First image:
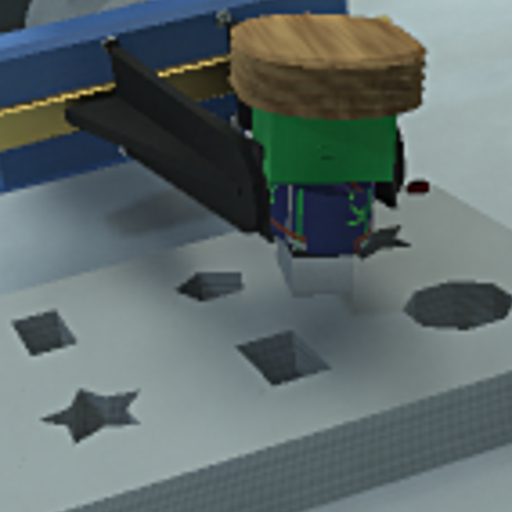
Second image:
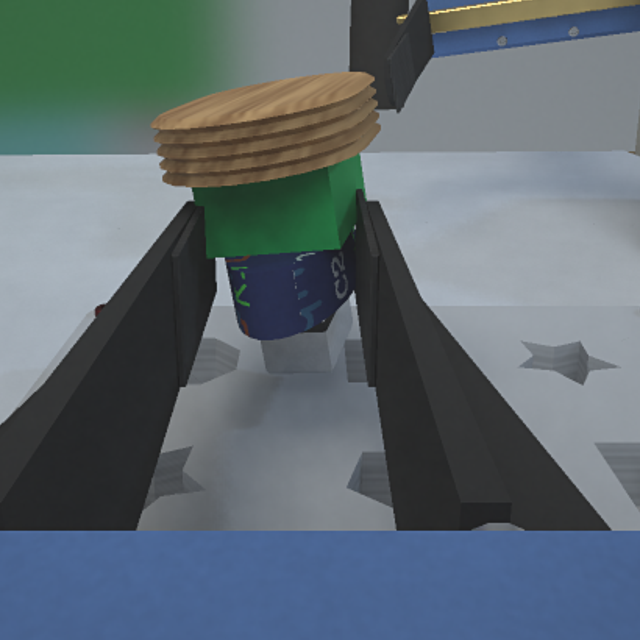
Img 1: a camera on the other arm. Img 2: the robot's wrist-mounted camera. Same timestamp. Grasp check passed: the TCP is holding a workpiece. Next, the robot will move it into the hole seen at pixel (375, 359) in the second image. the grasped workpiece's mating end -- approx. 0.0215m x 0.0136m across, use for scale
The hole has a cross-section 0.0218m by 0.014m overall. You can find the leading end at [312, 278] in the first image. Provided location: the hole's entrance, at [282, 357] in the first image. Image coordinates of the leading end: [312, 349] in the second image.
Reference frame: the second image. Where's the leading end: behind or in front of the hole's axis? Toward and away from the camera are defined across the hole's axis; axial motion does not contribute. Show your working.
The second image: leading end at [312, 349], hole at [375, 359]
The first image: leading end at [312, 278], hole at [282, 357]
Let g be the gap along the axis, d the offset away from the second image's camera, and s the offset to the right in the second image
s ≈ -13.9 mm
In the second image it looks 1.6 mm out along the axis: 0.9 g + 0.44 d + 0.02 s = 1.6
In the first image it looks 17.0 mm out along the axis: 0.88 g - 0.45 d - 0.14 s = 17.0
Solving: g = 9.4 mm, d = -15.0 mm
=> In front

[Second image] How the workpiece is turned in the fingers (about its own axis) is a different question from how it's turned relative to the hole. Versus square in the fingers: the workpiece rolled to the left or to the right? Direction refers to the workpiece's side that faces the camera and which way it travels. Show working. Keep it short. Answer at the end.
Across its leading end, its midline runs from [283, 350] to [342, 348]
Square in the fingers, that would run from [282, 353] to [343, 344]
So it's rolled about 14° to the left
=> Left

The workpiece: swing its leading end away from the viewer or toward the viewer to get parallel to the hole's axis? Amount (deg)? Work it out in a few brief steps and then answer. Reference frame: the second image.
If it were straight, the workpiece would be seen about 65° from end-on
It's seen about 64° from end-on
Its tail end leans 65 - 64 = 1° toward the viewer, so its leading end points away from the viewer
=> Toward, 1 degree

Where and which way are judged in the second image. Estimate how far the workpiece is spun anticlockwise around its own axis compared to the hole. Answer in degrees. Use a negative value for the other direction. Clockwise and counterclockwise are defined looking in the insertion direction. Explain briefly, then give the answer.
Across its leading end, its midline runs from [283, 350] to [342, 348]
Matched to the hole, that would run from [282, 353] to [343, 344]
So it's rolled about 14° clockwise
=> -14

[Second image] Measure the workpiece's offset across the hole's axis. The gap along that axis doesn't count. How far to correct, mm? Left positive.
-13.9 mm

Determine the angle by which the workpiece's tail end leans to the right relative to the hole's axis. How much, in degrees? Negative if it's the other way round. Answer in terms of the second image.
-9

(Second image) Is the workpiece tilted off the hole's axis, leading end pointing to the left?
No
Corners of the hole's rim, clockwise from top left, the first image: [235, 346], [292, 329], [332, 368], [273, 386]
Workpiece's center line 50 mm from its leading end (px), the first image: [324, 56]
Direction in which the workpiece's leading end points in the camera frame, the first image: [0.00, 0.90, 0.43]
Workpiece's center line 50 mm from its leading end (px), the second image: [271, 115]
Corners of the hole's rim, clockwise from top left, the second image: [343, 339], [400, 339], [411, 382], [347, 382]
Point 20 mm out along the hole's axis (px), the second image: [377, 278]
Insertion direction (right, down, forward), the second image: [0.00, 0.97, 0.25]
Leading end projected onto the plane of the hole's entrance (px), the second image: [312, 389]
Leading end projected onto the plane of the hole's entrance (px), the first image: [316, 315]
